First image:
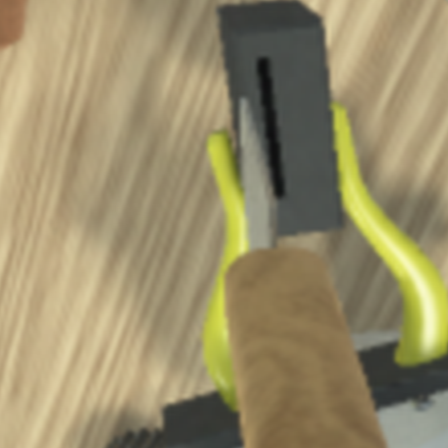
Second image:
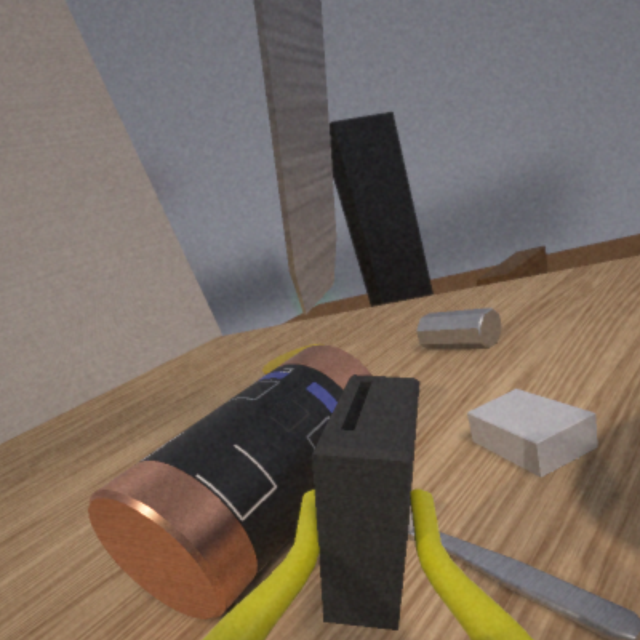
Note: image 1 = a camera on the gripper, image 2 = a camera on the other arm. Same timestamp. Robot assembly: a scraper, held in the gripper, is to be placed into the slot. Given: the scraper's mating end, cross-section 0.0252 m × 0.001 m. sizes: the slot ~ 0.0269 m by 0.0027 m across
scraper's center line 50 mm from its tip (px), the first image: (269, 267)
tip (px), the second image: (319, 298)
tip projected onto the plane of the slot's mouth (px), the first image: (234, 134)
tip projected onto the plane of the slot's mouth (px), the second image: (324, 400)
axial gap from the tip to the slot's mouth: 21.0 mm

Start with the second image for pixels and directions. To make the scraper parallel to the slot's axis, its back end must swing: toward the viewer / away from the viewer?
away

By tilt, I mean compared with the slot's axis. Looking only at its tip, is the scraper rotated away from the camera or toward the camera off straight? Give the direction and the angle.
Away from the camera, 6°
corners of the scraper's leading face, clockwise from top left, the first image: (239, 106), (242, 106), (246, 203), (244, 203)

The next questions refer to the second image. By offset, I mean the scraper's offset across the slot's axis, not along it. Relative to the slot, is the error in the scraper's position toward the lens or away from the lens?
Away from the lens

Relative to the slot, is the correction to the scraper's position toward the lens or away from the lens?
Toward the lens

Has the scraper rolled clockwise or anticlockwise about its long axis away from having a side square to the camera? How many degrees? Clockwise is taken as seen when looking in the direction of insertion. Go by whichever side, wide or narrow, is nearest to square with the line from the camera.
clockwise, 19°

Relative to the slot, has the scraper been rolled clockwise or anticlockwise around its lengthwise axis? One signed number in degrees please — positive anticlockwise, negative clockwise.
-5
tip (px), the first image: (243, 156)
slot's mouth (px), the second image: (358, 403)
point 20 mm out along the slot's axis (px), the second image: (357, 305)
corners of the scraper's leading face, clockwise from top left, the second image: (331, 284), (333, 284), (306, 313), (304, 313)

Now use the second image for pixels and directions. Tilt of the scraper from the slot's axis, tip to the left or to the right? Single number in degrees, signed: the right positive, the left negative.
3
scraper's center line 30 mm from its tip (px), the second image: (300, 90)
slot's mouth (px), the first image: (271, 130)

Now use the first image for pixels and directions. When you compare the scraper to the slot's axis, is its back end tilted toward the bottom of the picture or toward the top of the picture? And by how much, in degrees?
down, 7°

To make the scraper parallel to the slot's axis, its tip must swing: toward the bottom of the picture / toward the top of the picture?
down
